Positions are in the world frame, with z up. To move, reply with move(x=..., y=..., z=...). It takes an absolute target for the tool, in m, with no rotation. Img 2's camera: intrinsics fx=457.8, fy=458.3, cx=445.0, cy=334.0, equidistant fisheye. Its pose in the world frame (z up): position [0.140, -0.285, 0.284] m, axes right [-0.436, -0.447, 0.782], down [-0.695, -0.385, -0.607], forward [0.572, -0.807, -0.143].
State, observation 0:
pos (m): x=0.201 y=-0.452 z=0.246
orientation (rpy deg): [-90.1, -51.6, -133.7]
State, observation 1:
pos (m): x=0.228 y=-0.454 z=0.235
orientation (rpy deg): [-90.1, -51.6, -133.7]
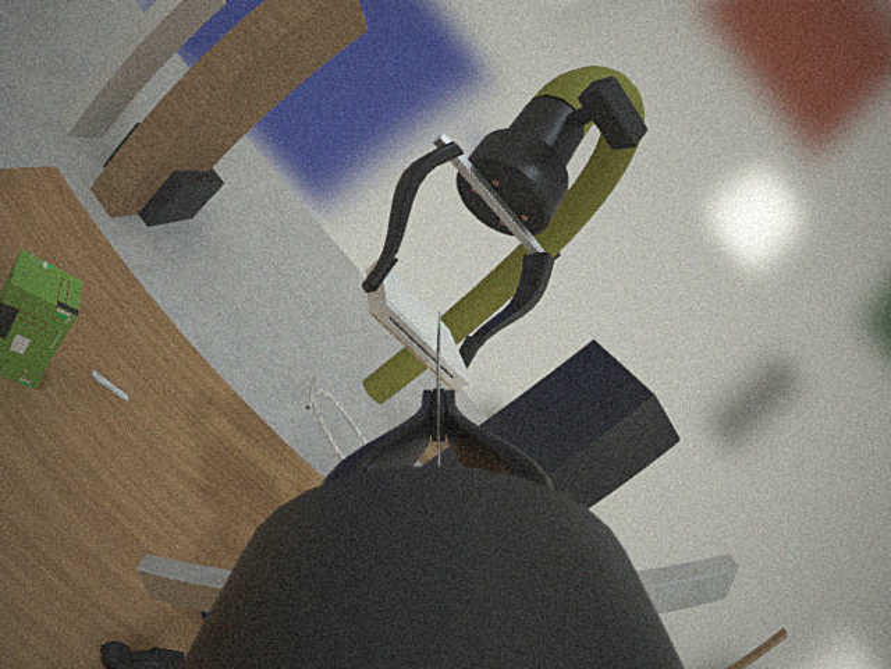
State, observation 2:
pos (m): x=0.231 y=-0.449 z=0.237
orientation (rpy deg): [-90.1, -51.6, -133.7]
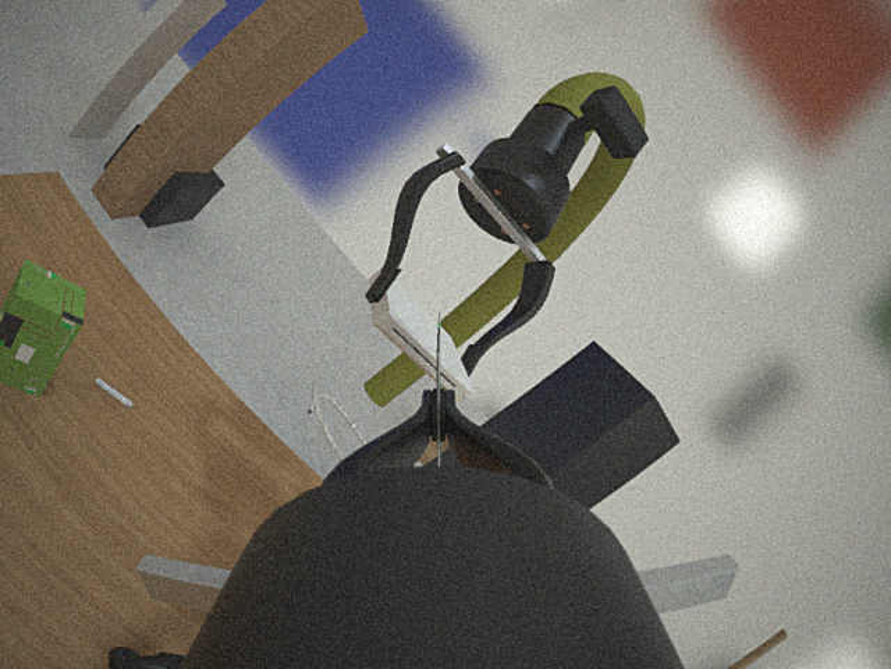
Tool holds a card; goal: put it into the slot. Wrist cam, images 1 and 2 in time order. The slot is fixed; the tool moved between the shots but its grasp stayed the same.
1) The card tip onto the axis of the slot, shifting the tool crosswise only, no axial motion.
move(x=0.231, y=-0.449, z=0.229)
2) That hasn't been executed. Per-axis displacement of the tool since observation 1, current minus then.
x=0.003 y=0.005 z=0.002
